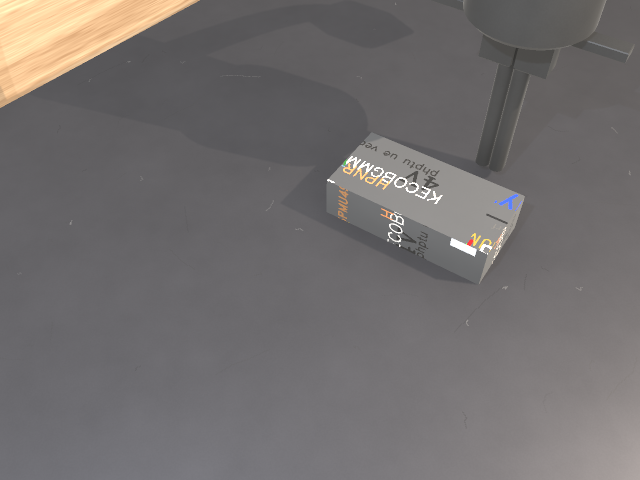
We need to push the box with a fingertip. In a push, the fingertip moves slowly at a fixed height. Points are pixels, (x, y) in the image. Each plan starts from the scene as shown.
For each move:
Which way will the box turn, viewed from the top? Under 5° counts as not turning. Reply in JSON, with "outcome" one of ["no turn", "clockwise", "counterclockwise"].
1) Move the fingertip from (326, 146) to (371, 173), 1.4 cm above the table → {"outcome": "no turn"}
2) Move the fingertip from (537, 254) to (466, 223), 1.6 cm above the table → {"outcome": "no turn"}
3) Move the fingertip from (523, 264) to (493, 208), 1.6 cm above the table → {"outcome": "counterclockwise"}
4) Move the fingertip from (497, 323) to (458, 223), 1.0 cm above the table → {"outcome": "counterclockwise"}
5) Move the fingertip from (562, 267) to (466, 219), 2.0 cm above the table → {"outcome": "no turn"}
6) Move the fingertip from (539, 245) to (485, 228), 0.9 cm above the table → {"outcome": "no turn"}
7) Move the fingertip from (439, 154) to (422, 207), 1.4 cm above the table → {"outcome": "no turn"}
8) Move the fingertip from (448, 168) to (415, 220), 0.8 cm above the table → {"outcome": "no turn"}
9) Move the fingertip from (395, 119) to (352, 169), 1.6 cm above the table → {"outcome": "counterclockwise"}
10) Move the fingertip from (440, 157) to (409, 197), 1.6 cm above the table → {"outcome": "counterclockwise"}
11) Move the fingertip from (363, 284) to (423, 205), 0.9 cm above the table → {"outcome": "no turn"}
